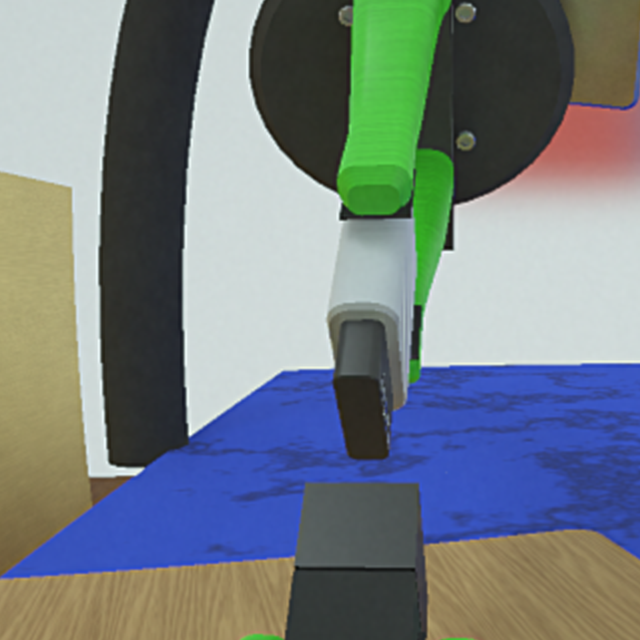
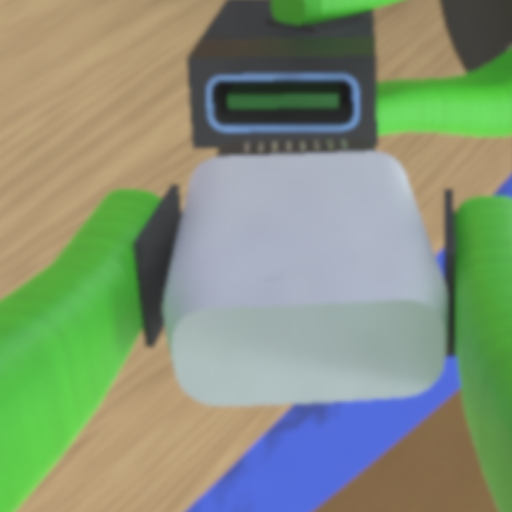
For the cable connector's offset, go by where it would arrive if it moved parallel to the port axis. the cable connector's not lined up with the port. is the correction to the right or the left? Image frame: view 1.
to the right
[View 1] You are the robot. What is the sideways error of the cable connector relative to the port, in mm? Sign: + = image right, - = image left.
-2.9 mm
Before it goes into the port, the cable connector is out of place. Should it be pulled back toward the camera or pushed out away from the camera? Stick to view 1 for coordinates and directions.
Pushed out
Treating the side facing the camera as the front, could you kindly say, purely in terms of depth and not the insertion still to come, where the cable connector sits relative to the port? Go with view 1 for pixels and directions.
In front of it
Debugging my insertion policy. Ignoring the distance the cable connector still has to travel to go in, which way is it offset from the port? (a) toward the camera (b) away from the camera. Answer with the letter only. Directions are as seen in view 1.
a
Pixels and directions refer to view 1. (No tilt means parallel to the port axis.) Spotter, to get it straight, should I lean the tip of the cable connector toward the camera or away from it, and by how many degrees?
Toward the camera, 5°
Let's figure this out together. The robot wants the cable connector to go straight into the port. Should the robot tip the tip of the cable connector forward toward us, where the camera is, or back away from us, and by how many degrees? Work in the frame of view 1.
Forward toward us, 5 degrees.
